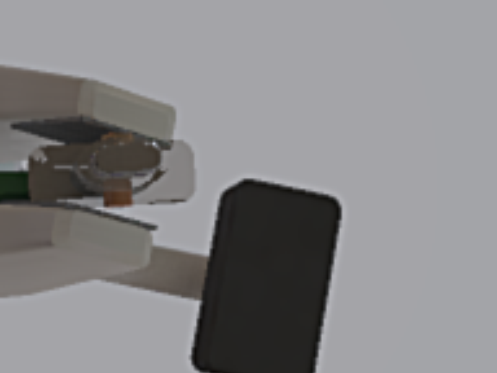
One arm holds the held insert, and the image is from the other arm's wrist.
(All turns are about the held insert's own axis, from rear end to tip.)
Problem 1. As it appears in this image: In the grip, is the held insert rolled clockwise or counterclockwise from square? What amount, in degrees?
counterclockwise, 15°

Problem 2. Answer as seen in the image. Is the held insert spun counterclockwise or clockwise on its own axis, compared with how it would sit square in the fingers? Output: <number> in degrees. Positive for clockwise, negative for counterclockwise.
-15

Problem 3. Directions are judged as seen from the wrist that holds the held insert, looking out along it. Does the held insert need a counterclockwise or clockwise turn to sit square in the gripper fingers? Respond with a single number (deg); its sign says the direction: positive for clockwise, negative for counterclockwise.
-15

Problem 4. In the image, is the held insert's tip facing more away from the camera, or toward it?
toward
